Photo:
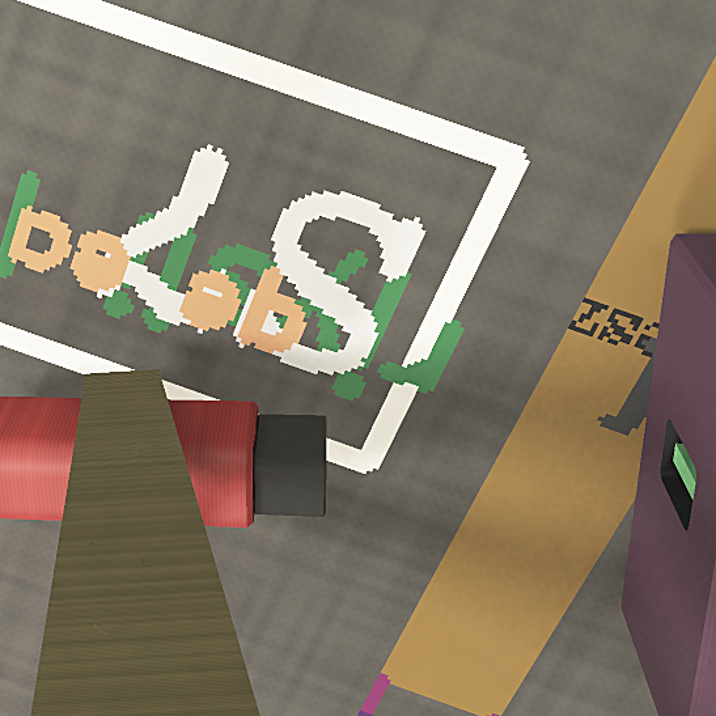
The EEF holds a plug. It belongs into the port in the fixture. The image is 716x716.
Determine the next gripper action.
It's lined up and straight, so push it straight in.

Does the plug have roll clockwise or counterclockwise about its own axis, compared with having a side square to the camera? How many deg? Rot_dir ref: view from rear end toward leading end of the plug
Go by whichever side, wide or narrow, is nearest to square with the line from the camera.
Clockwise, 29.6 degrees

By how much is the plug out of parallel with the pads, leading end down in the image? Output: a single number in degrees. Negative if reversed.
0.3

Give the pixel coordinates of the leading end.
x=326, y=464

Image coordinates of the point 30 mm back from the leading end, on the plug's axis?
x=70, y=457

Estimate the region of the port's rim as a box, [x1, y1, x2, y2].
[659, 415, 697, 535]

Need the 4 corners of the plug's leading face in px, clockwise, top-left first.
x=326, y=412, x=326, y=463, x=325, y=520, x=325, y=466

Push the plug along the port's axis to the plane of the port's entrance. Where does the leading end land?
x=677, y=473

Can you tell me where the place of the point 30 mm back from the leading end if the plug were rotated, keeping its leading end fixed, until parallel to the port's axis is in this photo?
x=70, y=458
